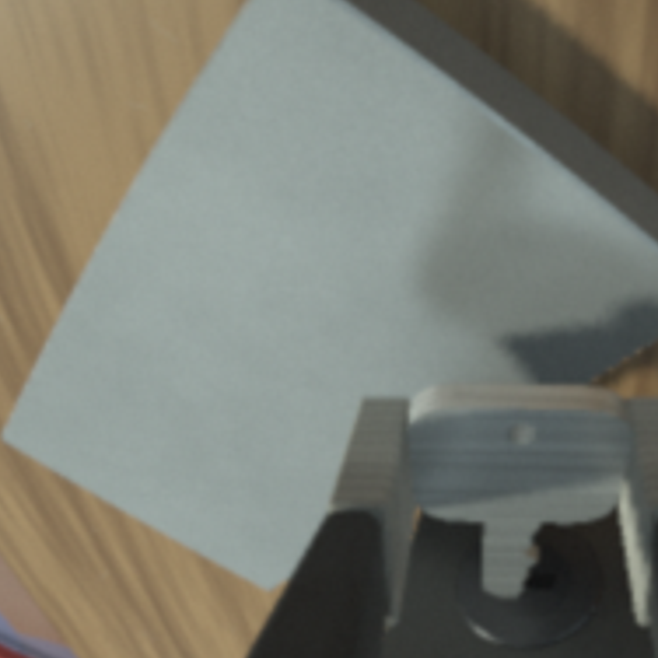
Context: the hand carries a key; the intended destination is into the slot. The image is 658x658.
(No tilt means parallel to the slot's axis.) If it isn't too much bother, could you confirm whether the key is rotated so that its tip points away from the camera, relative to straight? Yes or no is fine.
Yes

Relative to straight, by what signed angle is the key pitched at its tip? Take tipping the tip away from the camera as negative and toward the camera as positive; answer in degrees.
-9°

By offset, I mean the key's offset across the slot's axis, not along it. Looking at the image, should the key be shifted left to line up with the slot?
No

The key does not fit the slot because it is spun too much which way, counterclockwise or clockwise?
counterclockwise

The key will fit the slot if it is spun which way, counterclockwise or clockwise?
clockwise

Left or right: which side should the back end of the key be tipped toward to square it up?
Left

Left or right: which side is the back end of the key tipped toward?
Right

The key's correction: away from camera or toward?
Away from the camera.

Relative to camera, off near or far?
Near
